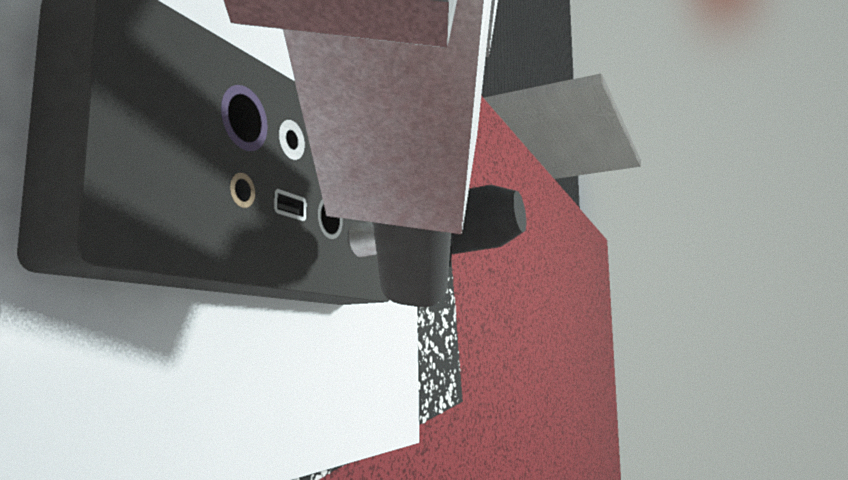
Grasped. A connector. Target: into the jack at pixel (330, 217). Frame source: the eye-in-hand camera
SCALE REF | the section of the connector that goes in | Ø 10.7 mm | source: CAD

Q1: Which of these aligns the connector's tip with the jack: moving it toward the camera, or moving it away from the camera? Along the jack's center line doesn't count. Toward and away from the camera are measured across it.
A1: away

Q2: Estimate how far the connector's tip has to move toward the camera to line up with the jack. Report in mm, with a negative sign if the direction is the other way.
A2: -6.5
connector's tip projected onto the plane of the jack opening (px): (321,244)
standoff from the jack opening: 11.8 mm

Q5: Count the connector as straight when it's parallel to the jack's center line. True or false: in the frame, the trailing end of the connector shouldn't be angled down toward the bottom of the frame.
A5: False

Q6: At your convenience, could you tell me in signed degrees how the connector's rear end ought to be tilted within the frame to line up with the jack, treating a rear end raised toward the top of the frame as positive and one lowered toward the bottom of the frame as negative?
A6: -3°
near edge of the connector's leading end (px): (347,241)
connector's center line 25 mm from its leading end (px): (428,227)
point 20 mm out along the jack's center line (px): (384,210)

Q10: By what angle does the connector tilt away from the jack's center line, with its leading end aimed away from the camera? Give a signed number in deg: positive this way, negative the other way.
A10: -3

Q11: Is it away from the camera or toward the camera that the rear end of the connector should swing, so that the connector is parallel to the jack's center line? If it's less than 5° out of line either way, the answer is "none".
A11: none
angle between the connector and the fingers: 65°
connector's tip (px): (353,240)
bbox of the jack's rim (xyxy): [320, 200, 340, 234]
